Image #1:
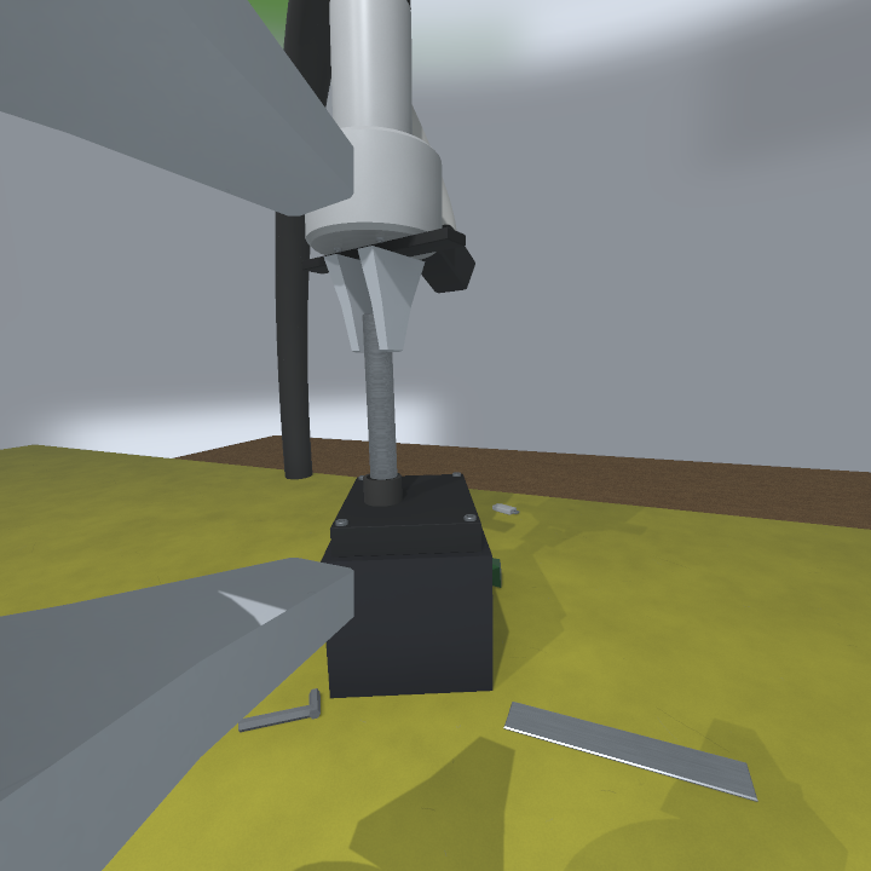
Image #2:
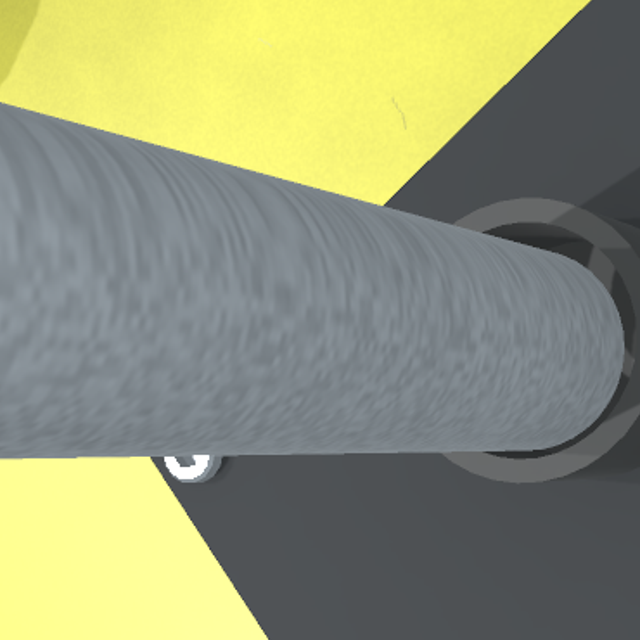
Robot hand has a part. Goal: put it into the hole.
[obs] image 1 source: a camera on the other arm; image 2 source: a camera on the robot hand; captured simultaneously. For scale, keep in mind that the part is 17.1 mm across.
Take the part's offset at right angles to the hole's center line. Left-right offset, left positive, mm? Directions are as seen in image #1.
-1 mm
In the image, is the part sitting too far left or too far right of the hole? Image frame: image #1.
Right
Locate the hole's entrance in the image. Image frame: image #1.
[382, 476]
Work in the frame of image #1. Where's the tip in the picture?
[383, 476]
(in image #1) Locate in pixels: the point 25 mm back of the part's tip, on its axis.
[382, 437]
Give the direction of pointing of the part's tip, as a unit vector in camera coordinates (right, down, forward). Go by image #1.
[0.02, 0.99, 0.17]
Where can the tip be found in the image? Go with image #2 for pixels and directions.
[526, 350]
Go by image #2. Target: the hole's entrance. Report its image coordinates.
[520, 340]
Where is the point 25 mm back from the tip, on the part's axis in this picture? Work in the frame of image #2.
[393, 333]
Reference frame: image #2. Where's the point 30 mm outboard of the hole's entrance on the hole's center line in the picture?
[353, 317]
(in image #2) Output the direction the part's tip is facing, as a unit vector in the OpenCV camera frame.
[0.55, 0.00, 0.84]
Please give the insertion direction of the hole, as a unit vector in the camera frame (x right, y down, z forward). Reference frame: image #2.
[0.55, 0.00, 0.84]
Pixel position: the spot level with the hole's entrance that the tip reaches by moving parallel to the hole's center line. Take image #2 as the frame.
[526, 350]
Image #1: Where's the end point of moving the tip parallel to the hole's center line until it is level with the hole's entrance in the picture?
[383, 476]
